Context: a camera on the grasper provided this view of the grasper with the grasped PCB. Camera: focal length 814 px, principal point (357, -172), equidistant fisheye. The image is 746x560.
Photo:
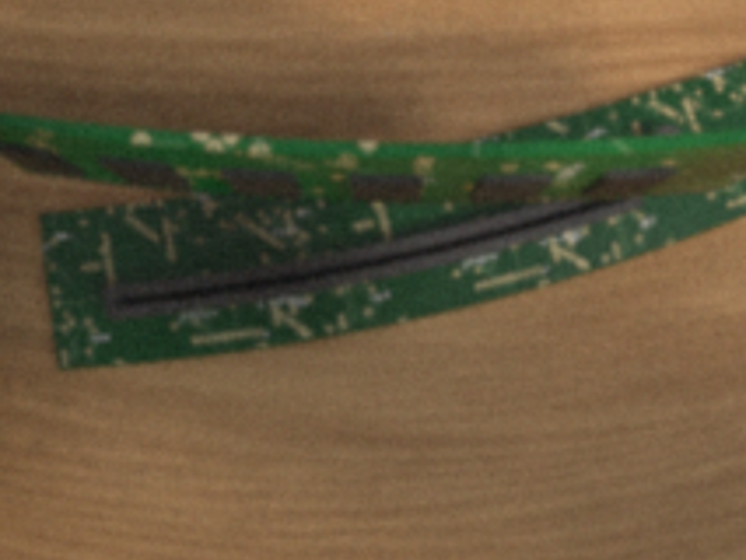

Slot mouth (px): (378, 261)

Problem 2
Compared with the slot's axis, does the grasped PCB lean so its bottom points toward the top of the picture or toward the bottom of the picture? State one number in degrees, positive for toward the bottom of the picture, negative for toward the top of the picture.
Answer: 0
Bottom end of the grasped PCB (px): (373, 198)
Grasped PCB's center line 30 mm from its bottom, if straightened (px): (378, 155)

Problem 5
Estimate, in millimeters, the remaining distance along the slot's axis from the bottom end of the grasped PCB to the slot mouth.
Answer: Can't tell exactly from nearly end-on: probably 36 to 53 mm. A side view would help.
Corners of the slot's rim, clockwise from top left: (126, 296), (617, 192), (620, 202), (128, 306)
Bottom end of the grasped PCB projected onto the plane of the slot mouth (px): (370, 230)
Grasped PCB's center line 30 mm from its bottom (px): (370, 153)
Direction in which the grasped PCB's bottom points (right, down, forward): [0.03, 0.57, 0.82]
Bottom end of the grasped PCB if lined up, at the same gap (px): (385, 240)

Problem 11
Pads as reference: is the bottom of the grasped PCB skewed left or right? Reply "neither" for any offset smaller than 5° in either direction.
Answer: neither
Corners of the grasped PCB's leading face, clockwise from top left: (49, 166), (702, 181), (703, 191), (47, 176)

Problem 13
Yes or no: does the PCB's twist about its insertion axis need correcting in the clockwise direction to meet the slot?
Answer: No

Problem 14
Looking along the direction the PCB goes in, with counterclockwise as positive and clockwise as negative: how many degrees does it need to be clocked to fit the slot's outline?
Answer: 14°

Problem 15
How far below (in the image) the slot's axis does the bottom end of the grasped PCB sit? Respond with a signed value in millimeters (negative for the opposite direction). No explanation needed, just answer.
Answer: -5.9

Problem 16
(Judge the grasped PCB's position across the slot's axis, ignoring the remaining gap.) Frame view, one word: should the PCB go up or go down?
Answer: down
